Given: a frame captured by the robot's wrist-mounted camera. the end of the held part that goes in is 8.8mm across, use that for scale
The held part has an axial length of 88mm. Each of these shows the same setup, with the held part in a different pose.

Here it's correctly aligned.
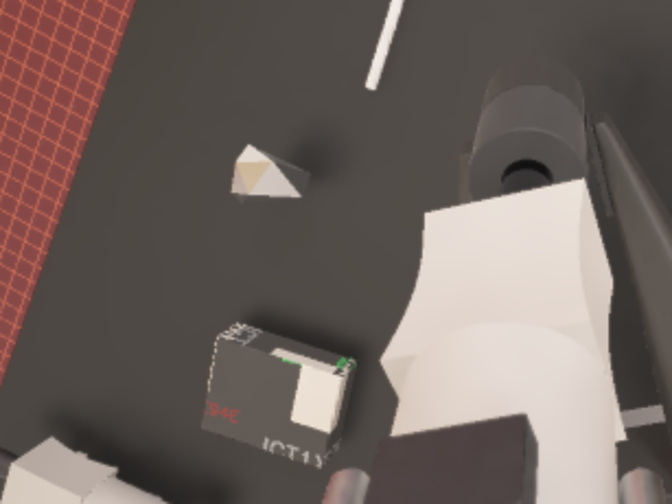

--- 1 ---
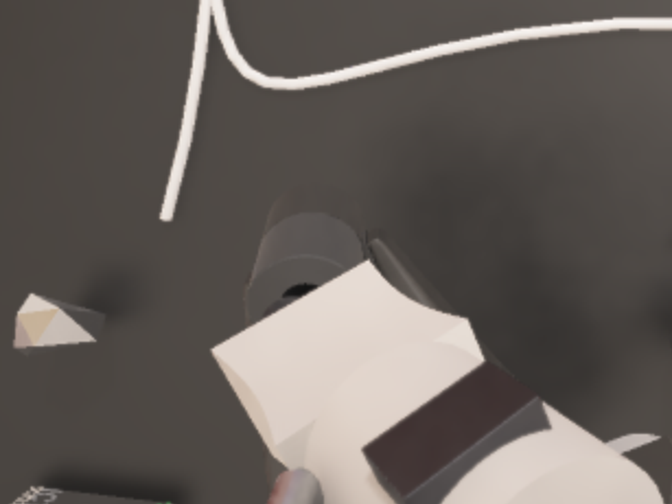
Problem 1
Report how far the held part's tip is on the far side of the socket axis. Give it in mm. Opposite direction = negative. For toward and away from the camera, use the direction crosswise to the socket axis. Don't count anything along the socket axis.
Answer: -6.6
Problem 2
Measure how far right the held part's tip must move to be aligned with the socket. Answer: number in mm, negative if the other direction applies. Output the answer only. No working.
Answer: 2.5
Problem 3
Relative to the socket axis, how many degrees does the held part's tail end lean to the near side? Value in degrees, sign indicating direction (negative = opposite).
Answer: 18

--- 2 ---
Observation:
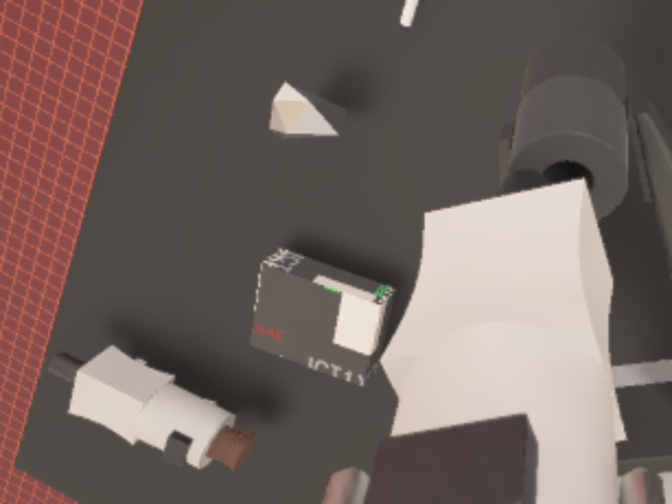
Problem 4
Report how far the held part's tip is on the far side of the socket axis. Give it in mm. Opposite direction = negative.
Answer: 1.0
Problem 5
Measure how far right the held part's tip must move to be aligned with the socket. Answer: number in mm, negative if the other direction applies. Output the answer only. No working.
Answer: 6.6
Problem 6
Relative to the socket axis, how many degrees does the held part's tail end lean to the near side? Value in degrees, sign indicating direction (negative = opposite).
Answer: 9

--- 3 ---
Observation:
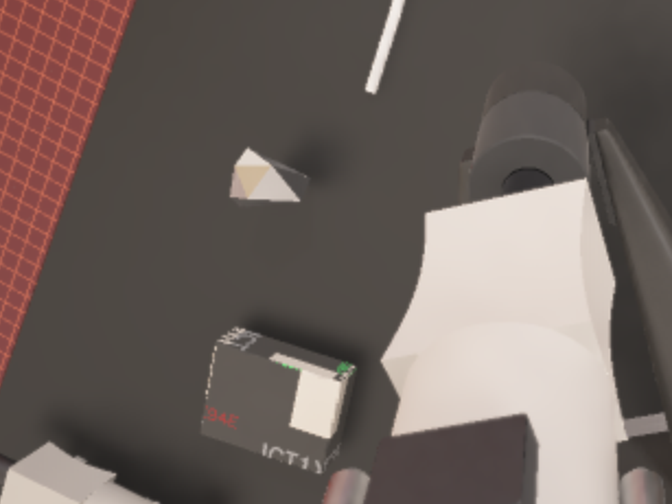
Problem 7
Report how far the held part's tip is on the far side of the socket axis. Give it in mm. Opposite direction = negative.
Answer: 0.0
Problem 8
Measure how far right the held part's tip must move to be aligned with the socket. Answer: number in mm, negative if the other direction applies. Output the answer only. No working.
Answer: 0.0
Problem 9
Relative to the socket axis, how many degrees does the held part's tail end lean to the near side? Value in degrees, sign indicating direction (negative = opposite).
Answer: 0

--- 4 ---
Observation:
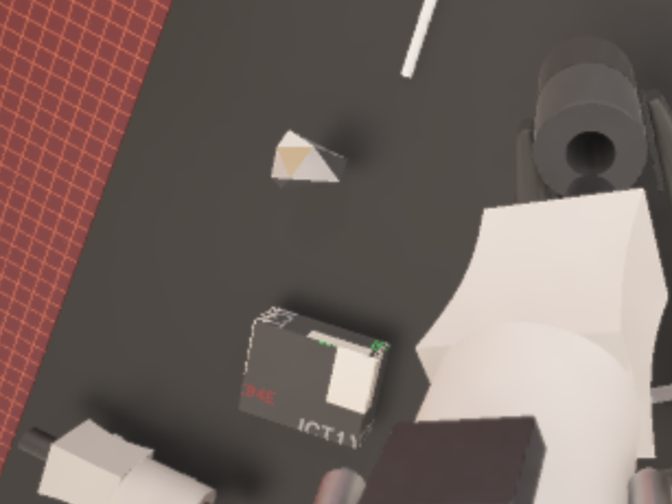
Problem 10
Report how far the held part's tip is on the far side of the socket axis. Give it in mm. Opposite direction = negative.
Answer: 1.8
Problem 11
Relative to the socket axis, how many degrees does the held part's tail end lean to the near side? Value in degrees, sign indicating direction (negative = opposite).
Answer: 1

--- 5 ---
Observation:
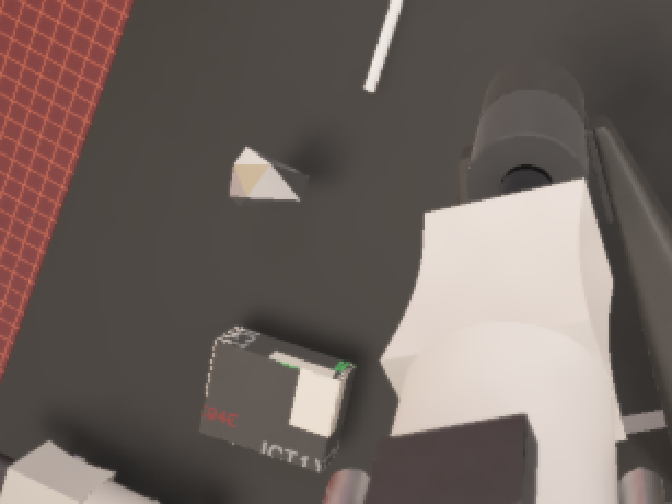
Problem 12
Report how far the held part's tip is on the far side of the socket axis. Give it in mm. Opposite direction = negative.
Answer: 0.0
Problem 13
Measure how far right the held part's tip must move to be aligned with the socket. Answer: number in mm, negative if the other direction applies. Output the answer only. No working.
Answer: 0.0
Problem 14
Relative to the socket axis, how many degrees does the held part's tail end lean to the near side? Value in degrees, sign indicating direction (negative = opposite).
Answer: 0

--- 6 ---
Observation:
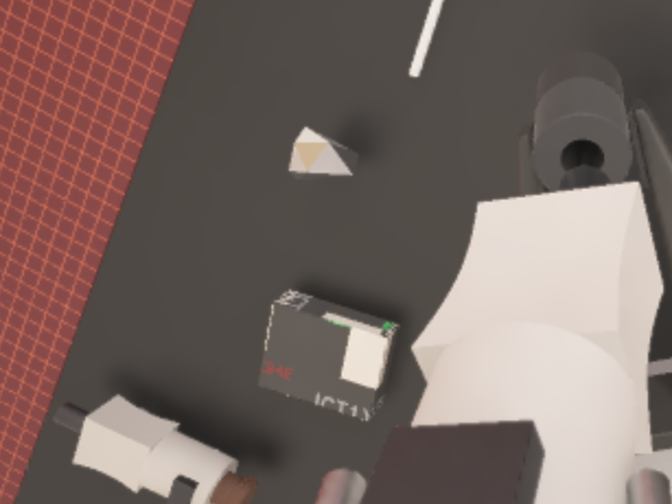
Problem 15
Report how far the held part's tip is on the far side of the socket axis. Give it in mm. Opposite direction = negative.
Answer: -10.8
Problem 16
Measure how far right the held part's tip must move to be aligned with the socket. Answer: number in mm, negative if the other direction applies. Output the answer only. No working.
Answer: -0.6
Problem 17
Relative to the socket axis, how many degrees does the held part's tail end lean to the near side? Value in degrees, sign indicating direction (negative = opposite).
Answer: 1

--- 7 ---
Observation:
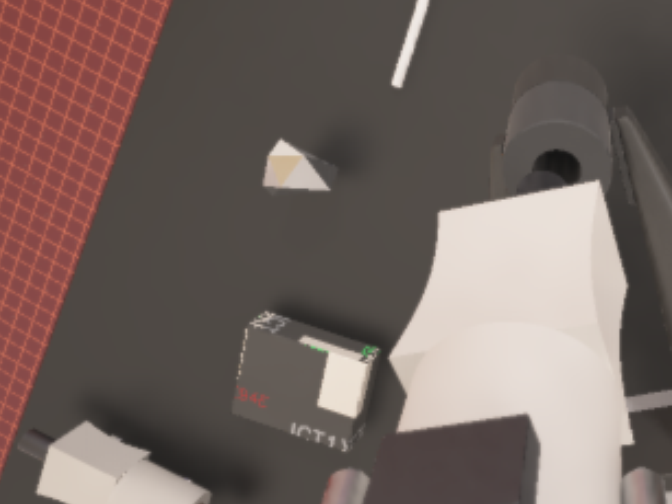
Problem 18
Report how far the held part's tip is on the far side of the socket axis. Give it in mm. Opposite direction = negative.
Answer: -2.7
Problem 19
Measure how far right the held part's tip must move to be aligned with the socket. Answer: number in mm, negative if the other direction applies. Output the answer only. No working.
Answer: 2.2
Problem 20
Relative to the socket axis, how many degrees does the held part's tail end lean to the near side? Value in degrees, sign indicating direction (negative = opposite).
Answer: 0
